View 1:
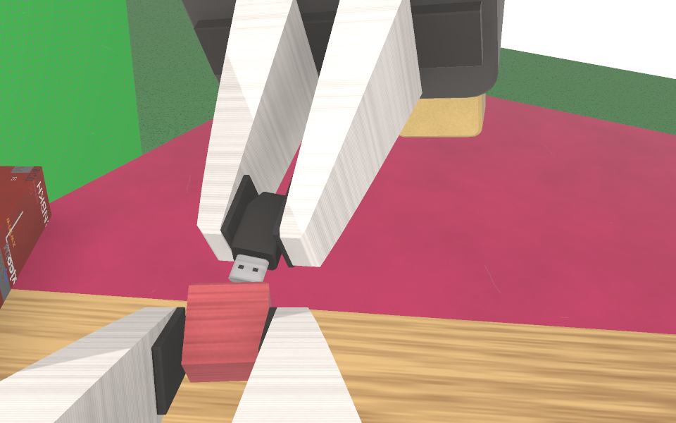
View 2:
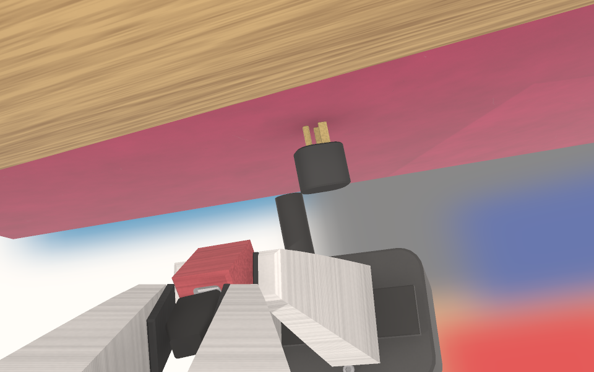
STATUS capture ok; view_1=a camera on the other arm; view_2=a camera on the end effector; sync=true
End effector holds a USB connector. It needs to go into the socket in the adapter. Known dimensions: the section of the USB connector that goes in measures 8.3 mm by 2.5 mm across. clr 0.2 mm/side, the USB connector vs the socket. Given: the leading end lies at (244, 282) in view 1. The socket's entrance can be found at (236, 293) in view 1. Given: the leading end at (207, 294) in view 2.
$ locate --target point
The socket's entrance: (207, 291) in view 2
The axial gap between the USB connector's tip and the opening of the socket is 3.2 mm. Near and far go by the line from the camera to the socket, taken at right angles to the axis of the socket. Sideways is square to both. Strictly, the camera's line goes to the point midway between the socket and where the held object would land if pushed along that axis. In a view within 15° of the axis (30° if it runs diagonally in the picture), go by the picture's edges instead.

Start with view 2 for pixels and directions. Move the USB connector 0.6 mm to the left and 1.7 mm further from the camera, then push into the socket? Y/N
No. Tilt the USB connector's rear end 7° to the left and 15° further from the camera, pivoting on its leading end. Then make that move, and slide it straight in.
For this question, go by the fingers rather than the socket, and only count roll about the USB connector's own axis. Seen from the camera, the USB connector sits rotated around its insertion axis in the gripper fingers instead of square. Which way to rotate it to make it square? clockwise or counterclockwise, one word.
clockwise
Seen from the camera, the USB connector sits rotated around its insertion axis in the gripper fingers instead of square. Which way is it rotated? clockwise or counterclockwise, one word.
counterclockwise
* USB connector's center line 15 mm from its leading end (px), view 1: (262, 233)
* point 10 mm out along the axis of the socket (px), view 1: (238, 257)
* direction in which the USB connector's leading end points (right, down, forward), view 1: [-0.22, 0.77, -0.60]
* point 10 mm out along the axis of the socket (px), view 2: (191, 311)
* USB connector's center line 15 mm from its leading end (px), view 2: (196, 321)
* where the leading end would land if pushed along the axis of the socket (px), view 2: (211, 288)
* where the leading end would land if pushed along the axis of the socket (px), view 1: (244, 294)
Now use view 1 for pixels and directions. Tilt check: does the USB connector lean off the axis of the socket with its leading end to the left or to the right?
left
